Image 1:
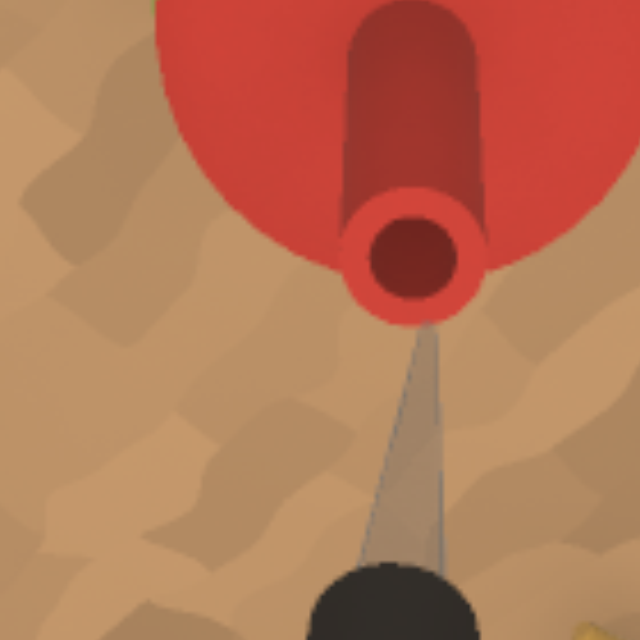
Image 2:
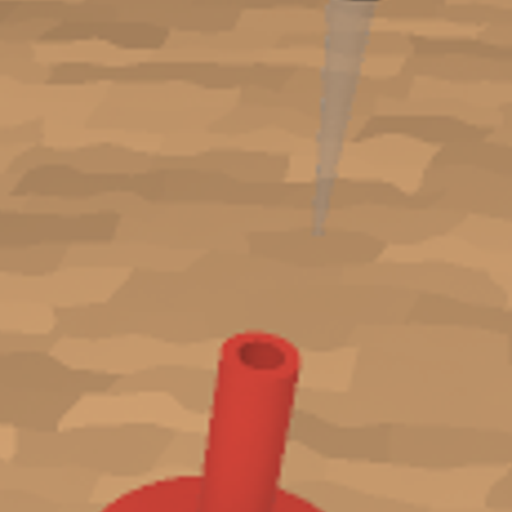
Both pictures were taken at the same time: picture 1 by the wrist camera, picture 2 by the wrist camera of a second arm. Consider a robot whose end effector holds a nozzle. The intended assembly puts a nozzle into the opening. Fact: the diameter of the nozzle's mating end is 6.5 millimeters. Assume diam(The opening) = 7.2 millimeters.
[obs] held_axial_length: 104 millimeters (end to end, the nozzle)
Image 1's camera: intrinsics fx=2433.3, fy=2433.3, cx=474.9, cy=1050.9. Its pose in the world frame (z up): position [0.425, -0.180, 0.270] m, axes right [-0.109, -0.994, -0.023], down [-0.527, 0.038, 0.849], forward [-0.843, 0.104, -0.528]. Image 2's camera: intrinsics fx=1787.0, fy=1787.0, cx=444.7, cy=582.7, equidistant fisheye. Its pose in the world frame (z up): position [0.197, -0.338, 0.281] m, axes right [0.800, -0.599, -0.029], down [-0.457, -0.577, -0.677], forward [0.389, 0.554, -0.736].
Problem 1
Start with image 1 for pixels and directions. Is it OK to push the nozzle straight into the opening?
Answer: Not yet. Tilt the nozzle's back end 4° right, pivoting on its tip. Move the nozzle 1.2 mm left and 5.0 mm to the far side. Then guide it straight in.
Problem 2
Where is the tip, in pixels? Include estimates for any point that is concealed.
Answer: [428, 329]
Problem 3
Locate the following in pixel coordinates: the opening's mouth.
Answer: [413, 258]
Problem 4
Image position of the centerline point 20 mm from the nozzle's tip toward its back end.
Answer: [412, 473]
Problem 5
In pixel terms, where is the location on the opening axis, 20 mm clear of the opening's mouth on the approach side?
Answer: [413, 381]
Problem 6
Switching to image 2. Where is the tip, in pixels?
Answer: [317, 234]
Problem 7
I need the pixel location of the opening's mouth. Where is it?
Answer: [261, 355]
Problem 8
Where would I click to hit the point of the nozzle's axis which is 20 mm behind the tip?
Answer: [335, 108]
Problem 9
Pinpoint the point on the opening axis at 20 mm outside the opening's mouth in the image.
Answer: [280, 242]
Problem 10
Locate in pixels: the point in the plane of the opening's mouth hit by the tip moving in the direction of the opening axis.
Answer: [294, 354]
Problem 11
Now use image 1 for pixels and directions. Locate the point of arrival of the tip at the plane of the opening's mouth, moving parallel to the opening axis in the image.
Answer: [427, 199]
